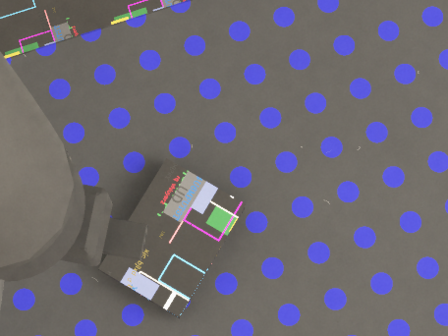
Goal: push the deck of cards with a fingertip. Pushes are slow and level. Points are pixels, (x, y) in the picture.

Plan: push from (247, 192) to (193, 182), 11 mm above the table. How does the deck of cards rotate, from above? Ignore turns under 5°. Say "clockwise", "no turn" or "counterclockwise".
counterclockwise
